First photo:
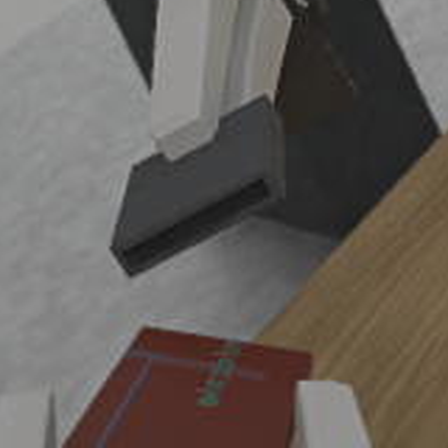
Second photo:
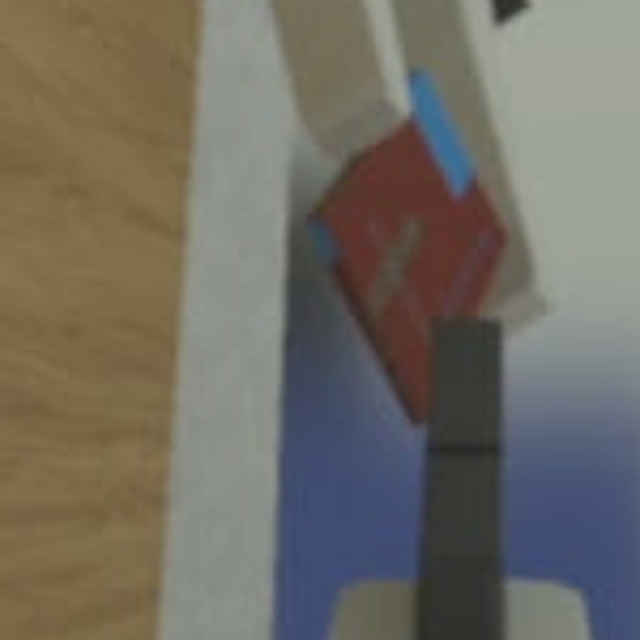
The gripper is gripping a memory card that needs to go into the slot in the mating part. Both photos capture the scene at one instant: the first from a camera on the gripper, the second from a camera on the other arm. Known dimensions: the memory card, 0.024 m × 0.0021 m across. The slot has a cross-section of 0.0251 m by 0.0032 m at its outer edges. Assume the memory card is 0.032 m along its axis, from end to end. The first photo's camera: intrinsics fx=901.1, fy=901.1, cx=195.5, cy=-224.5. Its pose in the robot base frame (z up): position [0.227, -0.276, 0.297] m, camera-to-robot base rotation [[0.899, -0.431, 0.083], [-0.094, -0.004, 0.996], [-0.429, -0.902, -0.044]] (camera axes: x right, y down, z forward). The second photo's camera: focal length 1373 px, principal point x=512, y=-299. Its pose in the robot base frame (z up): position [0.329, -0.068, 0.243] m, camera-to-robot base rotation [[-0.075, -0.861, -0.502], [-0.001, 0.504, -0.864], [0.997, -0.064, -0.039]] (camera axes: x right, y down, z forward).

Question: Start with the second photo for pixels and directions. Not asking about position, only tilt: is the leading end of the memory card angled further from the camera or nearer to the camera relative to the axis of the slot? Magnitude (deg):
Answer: 4.5 degrees nearer
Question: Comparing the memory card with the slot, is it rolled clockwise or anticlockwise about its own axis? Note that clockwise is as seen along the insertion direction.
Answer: Clockwise
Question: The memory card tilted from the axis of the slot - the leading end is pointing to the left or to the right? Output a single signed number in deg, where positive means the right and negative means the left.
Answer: -15.6
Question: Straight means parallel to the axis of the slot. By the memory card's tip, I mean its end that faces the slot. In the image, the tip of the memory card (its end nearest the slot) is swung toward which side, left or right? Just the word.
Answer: left
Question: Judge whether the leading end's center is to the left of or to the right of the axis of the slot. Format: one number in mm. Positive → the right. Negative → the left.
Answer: -10
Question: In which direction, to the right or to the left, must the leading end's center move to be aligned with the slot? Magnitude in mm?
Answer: 10 mm right
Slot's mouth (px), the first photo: x=196, y=224
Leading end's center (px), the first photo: x=225, y=345
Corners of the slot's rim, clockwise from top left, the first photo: x=120, y=252, x=261, y=177, x=273, y=195, x=131, y=269
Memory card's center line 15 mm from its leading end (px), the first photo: x=193, y=412
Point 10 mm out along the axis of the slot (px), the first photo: x=190, y=267
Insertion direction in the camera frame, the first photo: [0.08, -0.12, 0.99]
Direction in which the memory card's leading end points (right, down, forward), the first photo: [0.29, 0.07, 0.95]
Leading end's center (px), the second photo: x=366, y=325
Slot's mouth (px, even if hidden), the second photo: x=464, y=439
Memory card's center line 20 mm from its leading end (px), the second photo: x=428, y=211
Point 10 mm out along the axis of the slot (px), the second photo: x=466, y=354
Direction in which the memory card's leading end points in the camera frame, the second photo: [-0.25, 0.21, -0.94]
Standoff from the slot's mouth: 14 mm
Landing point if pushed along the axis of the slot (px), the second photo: x=352, y=438
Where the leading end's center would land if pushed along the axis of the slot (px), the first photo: x=230, y=279
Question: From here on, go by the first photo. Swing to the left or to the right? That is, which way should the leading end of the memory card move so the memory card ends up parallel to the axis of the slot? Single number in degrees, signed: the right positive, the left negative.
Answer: -13.2
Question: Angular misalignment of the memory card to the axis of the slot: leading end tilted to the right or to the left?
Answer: Right
